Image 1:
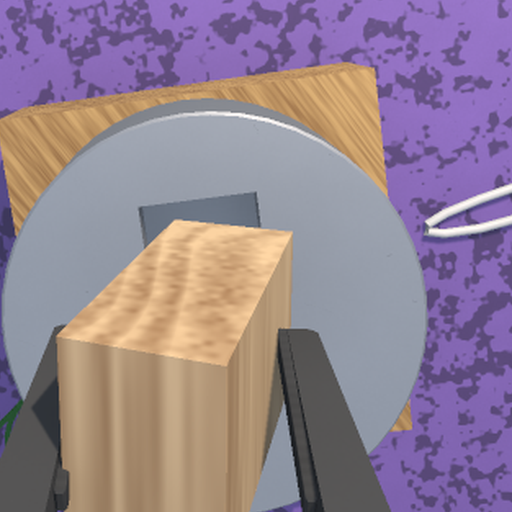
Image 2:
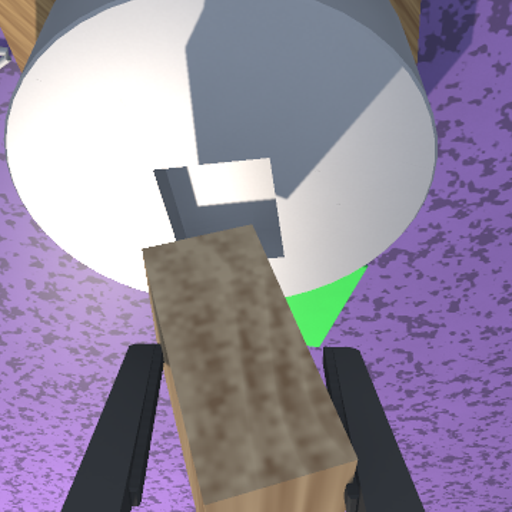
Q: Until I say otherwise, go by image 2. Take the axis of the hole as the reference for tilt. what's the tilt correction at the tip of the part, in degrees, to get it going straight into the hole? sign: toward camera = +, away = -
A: +5°

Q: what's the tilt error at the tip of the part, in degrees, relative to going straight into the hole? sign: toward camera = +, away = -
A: -5°

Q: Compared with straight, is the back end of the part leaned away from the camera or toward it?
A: Toward the camera

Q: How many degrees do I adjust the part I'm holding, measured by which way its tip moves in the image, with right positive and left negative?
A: 17°

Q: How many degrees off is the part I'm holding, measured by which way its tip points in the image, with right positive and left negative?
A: -17°

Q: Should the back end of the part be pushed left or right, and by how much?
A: Left, 17°

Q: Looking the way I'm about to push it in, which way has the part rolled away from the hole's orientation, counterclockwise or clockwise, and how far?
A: Clockwise, 8°.

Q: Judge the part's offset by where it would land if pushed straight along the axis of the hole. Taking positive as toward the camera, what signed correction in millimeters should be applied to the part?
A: +2 mm

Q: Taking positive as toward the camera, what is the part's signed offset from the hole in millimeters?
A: -2 mm

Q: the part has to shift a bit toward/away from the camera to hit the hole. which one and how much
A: toward, 2 mm

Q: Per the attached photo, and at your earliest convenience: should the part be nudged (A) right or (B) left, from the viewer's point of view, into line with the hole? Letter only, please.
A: A

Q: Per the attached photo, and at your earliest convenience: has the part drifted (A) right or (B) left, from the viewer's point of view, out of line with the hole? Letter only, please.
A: B
